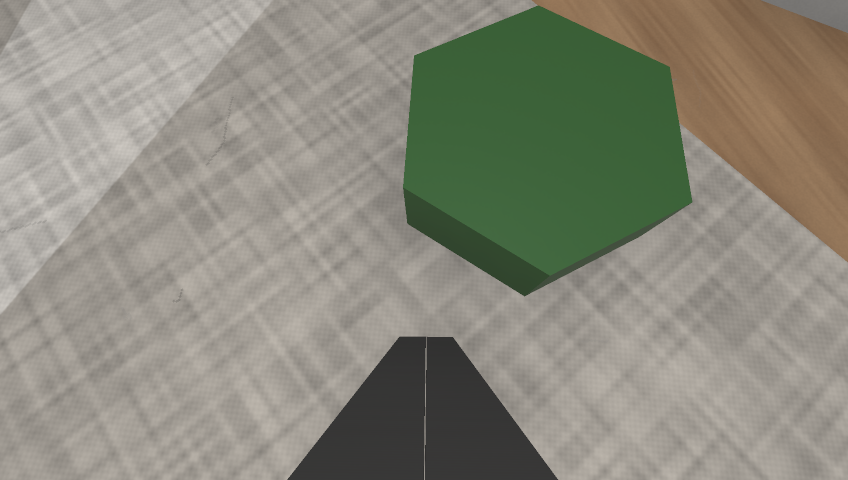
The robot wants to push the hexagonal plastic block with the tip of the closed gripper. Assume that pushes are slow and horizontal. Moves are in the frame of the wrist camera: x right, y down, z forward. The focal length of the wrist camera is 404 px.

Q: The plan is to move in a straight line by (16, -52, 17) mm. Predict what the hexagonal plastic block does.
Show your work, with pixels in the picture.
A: The push goes from (426, 356) to (481, 160).
In the picture, it goes mostly up.
The center of mass is at (531, 149). Projected to the push's height, it's at (529, 153).
The push's line passes left of the center of mass.
Pushing up, left of the center of mass, turns it clockwise.
Answer: It slides, and turns clockwise by about 15° (seen from above).

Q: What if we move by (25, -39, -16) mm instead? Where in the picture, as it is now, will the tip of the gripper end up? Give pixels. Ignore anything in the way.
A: (548, 187)
